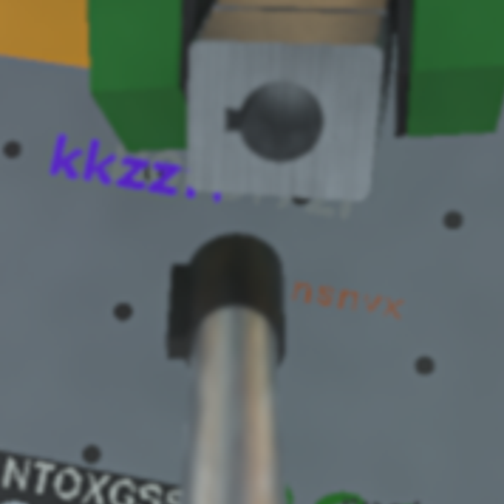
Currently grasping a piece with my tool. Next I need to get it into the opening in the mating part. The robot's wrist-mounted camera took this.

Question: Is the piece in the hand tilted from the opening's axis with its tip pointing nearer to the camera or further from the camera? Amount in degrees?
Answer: Nearer, 2°
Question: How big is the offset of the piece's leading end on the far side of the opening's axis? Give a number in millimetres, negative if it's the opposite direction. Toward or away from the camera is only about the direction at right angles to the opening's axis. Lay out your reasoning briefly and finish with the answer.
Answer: Tip at x=234, y=271, opening at x=280, y=122
Gap along the axis ≈ 27.1 mm
Pushed straight in, it lands at x=280, y=136
Its miss has a component of 13.8 px further from the camera
Scale that way ≈ 9.91 px/mm
Offset = 13.8 / 9.91 = 1.4 mm
Answer: +1.4
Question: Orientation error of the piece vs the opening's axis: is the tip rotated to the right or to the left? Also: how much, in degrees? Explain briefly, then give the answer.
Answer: Tip at x=234, y=271
20 mm back along its center line: x=233, y=426
If it were straight, that would be at x=189, y=405
The difference has a component of 48.4 px to the right
At about 13.86 px/mm, that's 48.4 / 13.86 = 3.5 mm
Its tail end leans asin(3.5 / 20) = 10° that way, so its tip points to the left
Answer: Left, 10°
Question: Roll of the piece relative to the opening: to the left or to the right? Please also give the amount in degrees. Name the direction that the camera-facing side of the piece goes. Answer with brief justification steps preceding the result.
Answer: Across its tip, its midline runs from x=179, y=273 to x=291, y=270
Matched to the opening, that would run from x=179, y=272 to x=291, y=271
So it's rolled about 1° to the left
Answer: Left, 1°
